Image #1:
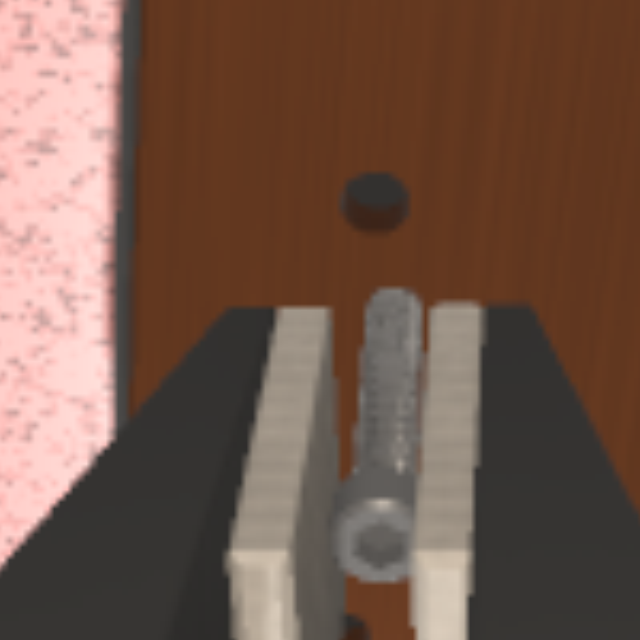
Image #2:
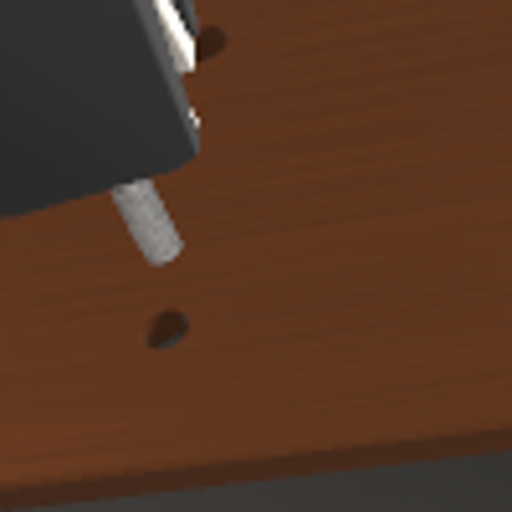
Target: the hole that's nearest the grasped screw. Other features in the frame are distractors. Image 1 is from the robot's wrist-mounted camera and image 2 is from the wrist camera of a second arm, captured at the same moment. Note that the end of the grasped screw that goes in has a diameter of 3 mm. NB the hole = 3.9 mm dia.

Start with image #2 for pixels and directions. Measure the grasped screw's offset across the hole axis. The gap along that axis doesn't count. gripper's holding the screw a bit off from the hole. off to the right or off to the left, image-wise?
to the right
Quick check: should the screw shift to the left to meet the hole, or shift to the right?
It should shift to the left.
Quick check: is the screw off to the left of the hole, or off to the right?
It's off to the right.
